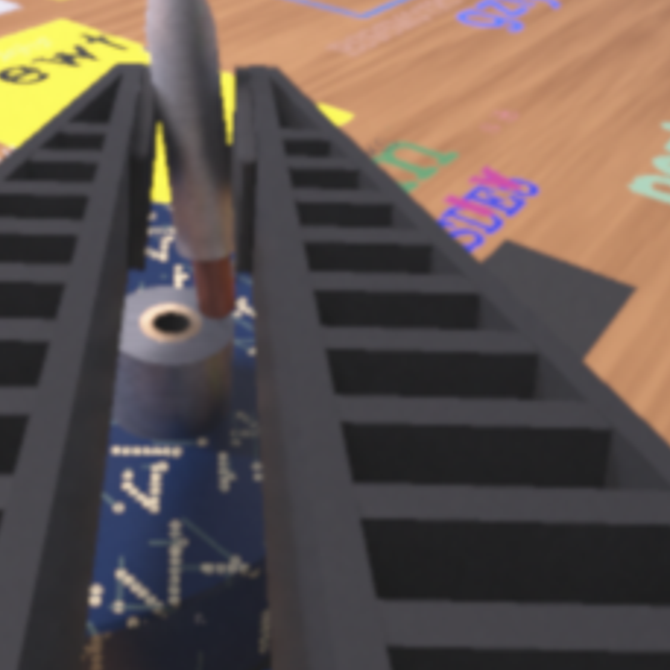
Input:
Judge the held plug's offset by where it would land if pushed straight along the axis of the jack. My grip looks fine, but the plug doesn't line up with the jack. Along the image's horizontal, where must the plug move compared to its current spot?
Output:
To the left of it.

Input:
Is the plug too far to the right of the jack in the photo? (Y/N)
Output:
Y

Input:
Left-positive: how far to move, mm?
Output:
6.6 mm

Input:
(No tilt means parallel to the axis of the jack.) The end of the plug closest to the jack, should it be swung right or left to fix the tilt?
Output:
It should be swung left.
